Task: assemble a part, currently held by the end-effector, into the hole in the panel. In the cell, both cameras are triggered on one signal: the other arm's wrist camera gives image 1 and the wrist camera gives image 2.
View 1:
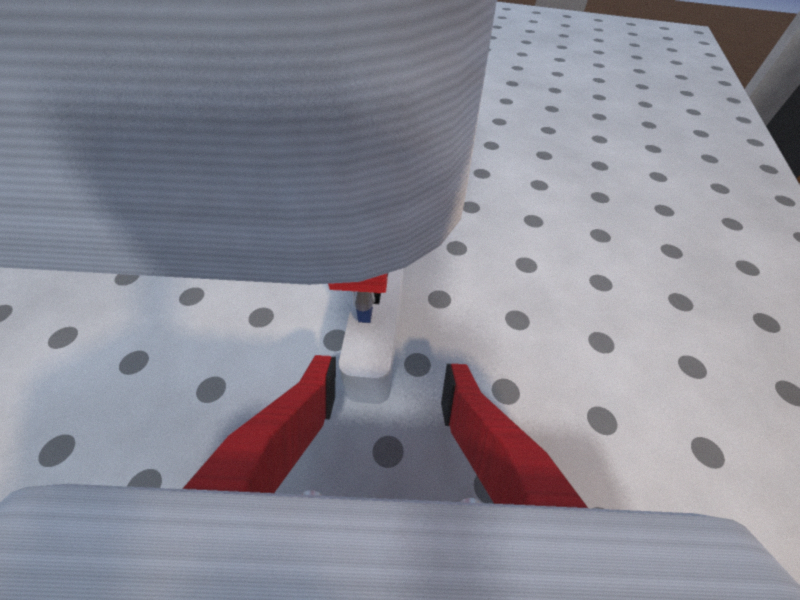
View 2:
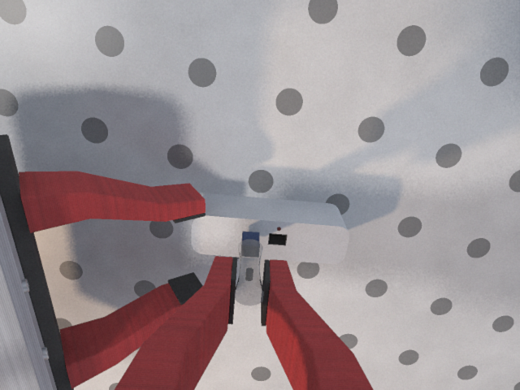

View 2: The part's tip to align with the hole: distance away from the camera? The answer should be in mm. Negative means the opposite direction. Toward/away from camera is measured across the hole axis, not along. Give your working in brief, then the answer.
View 2: tip at (250, 236), hole at (277, 239)
View 1: tip at (365, 315), hole at (374, 296)
Let g be the gap along the axis, d the offset away from view 2's camera, and s the offset to the right in view 2
s ≈ -12.7 mm
In view 2 it looks -2.5 mm out along the axis: 0.5 g + 0.86 d + 0.06 s = -2.5
In view 1 it looks -8.2 mm out along the axis: 0.63 g - 0.04 d + 0.78 s = -8.2
Solving: g = 2.5 mm, d = -3.5 mm
Final answer: 3.5
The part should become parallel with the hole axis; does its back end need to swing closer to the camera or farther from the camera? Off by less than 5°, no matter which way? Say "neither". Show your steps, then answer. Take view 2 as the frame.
If it were straight, the part would be seen about 30° from end-on
It's seen about 28° from end-on
Its back end leans 30 - 28 = 2° closer to the camera, so its tip points farther from the camera
Final answer: neither
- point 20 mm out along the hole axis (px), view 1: (372, 266)
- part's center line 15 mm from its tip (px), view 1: (362, 294)
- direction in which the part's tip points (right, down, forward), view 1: [0.00, 0.62, 0.78]
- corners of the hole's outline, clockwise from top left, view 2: (269, 233), (286, 235), (285, 245), (268, 243)
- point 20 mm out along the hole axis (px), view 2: (279, 262)
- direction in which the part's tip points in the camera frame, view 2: [-0.01, -0.38, 0.93]
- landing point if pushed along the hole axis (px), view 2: (250, 233)
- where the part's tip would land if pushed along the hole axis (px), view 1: (365, 319)
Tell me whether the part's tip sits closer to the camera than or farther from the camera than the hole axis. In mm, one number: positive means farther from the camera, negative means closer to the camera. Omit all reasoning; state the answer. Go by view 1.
-12.4
